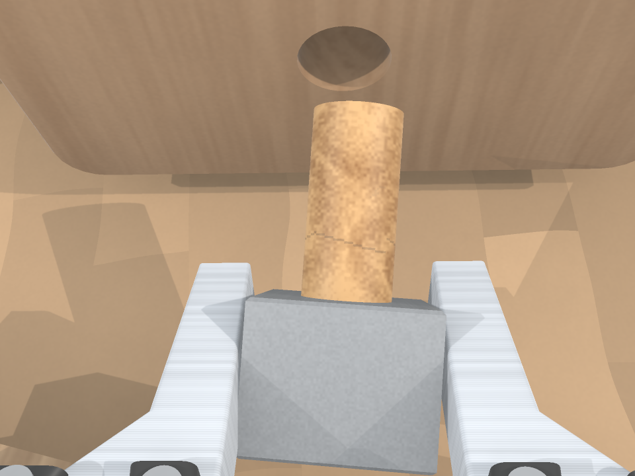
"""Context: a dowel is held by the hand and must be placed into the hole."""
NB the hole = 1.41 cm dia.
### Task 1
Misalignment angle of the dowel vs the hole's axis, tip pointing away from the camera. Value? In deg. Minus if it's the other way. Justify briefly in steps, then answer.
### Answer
If it were straight, the dowel would be seen about 53° from end-on
It's seen about 77° from end-on
Its tail end leans 77 - 53 = 24° further from the camera, so its tip points nearer to the camera
Answer: -24

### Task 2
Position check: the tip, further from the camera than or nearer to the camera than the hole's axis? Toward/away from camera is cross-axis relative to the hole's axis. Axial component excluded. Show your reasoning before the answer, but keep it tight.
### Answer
Tip at [358, 112], hole at [344, 60]
Gap along the axis ≈ 8.9 mm
Pushed straight in, it lands at [357, 64]
Its miss has a component of 4.1 px further from the camera
Scale that way ≈ 4.56 px/mm
Offset = 4.1 / 4.56 = 0.9 mm
Answer: Further

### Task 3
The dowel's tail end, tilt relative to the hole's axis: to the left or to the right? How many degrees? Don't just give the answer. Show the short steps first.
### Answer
Tip at [358, 112]
30 mm back along its center line: [344, 321]
If it were straight, that would be at [363, 310]
The difference has a component of 19.4 px to the left
At about 7.54 px/mm, that's 19.4 / 7.54 = 2.6 mm
Its tail end leans asin(2.6 / 30) = 5° that way, so its tip points to the right
Answer: Left, 5°

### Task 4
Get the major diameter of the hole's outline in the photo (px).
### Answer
94 px

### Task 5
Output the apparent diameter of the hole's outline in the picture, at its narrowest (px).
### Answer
64 px

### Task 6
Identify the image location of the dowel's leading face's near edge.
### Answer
[357, 101]

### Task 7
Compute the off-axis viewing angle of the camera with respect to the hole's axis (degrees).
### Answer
49°

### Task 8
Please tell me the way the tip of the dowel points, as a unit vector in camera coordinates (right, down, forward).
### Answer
[0.07, -1.00, 0.03]
